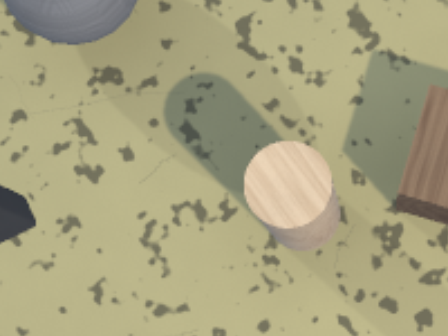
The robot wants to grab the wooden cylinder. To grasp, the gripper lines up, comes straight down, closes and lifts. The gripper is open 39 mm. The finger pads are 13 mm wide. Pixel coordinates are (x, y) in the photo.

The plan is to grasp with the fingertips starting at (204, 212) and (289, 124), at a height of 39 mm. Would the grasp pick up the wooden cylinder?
No.
